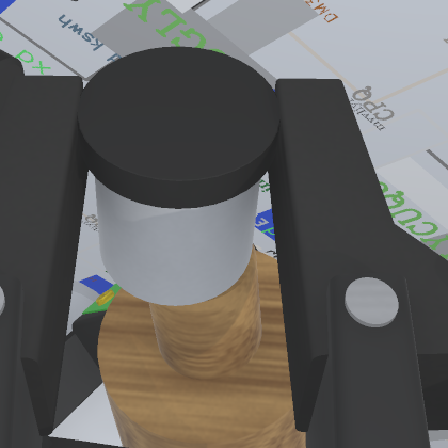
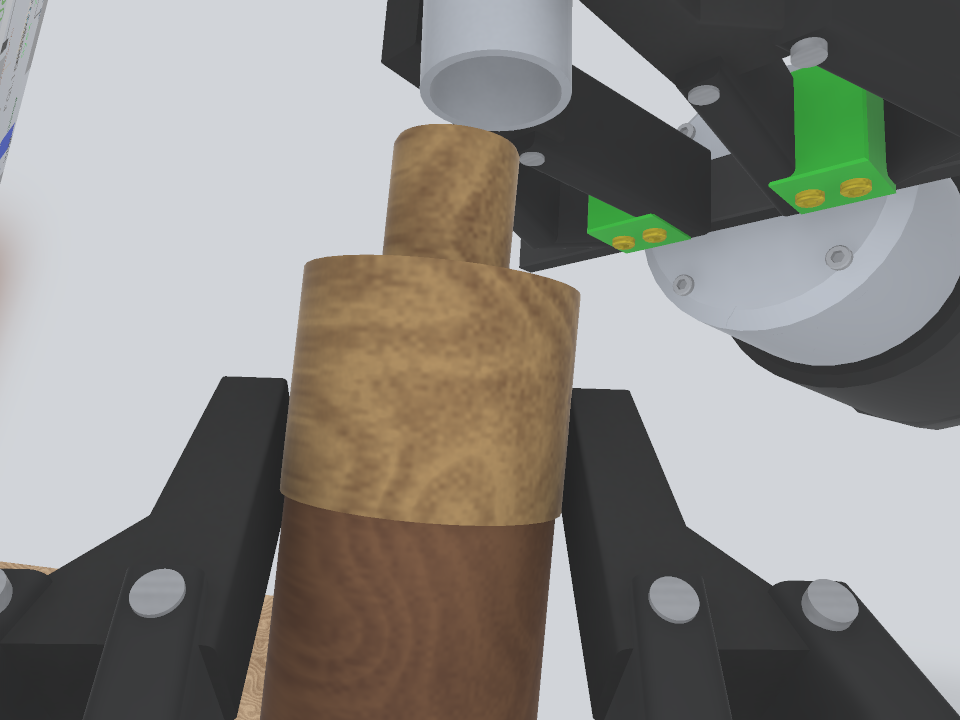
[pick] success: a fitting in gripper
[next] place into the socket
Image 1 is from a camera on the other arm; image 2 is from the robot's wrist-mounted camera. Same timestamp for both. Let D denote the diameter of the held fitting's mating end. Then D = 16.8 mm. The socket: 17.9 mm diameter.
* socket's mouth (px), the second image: (495, 94)
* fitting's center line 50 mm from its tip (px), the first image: (224, 433)
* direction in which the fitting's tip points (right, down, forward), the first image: [-0.07, -0.81, -0.59]
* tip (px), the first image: (198, 255)
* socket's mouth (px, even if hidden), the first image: (176, 240)
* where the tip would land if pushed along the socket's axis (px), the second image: (459, 92)
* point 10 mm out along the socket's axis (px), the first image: (175, 285)
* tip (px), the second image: (457, 147)
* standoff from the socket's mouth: 7.9 mm
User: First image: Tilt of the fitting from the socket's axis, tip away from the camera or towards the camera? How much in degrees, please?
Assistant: away, 2°
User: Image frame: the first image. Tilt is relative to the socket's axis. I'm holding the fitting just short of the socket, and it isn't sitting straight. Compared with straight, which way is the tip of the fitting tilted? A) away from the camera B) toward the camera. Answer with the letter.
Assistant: A
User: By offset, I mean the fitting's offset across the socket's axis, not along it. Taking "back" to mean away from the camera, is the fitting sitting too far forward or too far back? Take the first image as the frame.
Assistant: too far back
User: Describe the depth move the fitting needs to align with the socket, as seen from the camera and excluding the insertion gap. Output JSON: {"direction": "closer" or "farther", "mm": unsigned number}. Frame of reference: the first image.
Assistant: {"direction": "closer", "mm": 3.7}
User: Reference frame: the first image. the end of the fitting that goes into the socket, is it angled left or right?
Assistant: left
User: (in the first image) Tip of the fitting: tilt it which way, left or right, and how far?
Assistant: 7° to the right
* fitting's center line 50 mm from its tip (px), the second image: (419, 525)
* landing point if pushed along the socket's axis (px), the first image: (200, 219)
